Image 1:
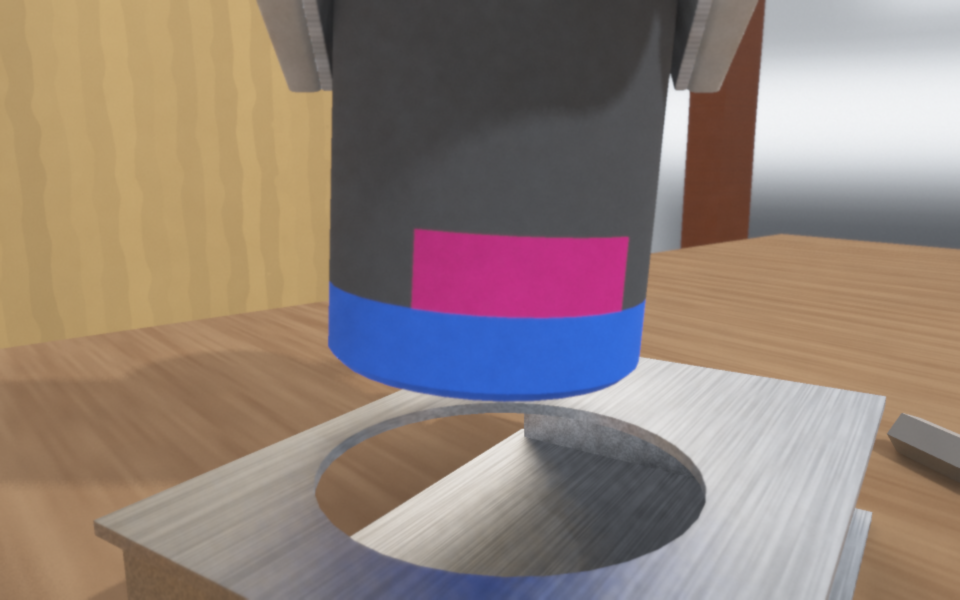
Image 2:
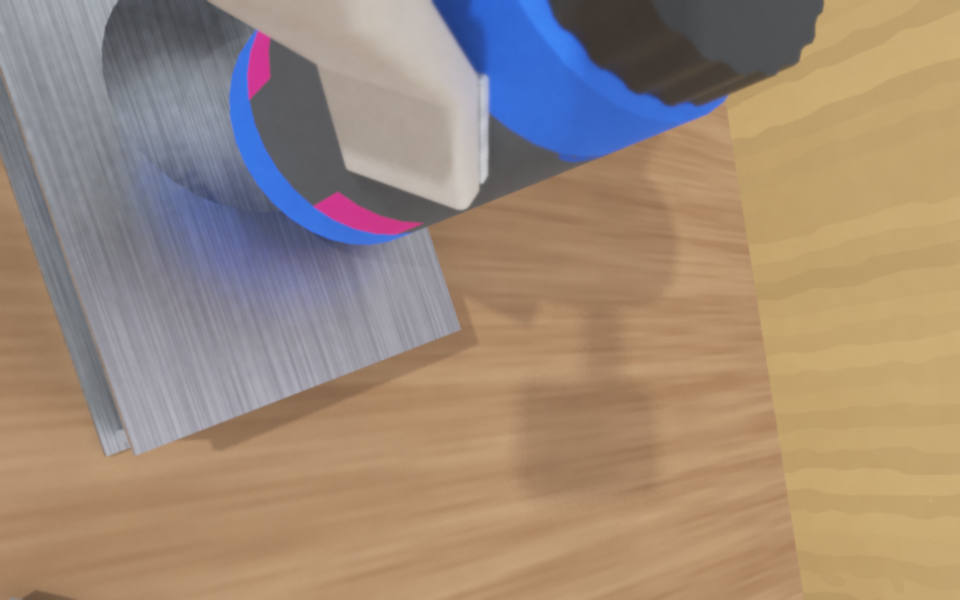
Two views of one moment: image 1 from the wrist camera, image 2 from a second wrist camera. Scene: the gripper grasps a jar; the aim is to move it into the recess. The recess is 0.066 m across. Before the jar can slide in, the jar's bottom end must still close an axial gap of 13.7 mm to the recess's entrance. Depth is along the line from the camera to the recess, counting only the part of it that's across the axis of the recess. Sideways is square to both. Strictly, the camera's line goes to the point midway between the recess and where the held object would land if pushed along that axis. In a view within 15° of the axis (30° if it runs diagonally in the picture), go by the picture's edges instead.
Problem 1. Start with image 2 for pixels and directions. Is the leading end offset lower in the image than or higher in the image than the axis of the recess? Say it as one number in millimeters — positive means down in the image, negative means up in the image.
24.1
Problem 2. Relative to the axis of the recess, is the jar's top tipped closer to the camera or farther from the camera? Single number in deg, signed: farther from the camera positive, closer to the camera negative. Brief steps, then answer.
If it were straight, the jar would be seen about 37° from end-on
It's seen about 33° from end-on
Its top leans 37 - 33 = 4° closer to the camera, so its leading end points farther from the camera
So: -4
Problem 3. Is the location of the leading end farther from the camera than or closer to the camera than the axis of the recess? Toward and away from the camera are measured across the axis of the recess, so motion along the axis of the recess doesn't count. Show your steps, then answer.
Image 2: leading end at (348, 128), recess at (244, 86)
Image 1: leading end at (482, 352), recess at (508, 467)
Let g be the gap along the axis, d the offset away from image 2's camera, and s the offset downward in image 2
s ≈ 24.1 mm
In image 2 it looks 10.1 mm out along the axis: 0.55 g + 0.83 d - 0.09 s = 10.1
In image 1 it looks 22.6 mm out along the axis: 0.91 g + 0.01 d + 0.42 s = 22.6
Solving: g = 13.6 mm, d = 5.7 mm
So: farther
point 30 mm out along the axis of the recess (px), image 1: (509, 298)
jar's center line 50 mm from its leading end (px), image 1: (498, 98)
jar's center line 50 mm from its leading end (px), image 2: (458, 48)
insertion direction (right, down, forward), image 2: [-0.62, 0.17, 0.77]
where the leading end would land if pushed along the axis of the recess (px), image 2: (324, 146)
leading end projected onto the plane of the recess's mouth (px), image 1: (482, 416)
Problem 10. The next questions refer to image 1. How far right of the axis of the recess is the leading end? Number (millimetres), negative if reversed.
-4.8
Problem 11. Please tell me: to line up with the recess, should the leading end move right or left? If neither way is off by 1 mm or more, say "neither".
right
